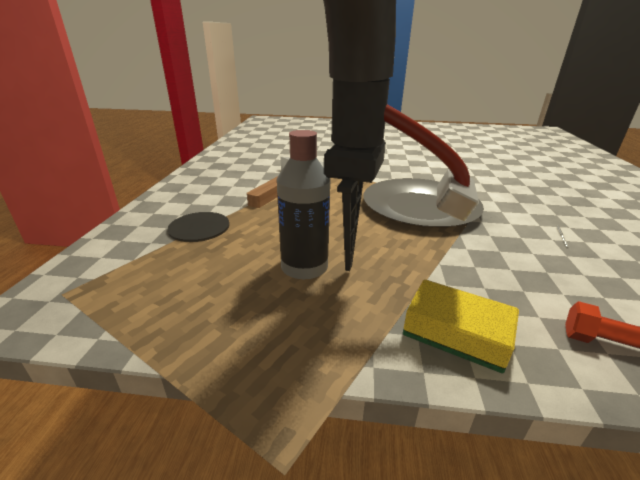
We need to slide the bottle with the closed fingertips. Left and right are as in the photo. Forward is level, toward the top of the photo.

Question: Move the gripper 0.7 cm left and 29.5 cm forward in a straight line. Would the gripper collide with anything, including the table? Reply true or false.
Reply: false
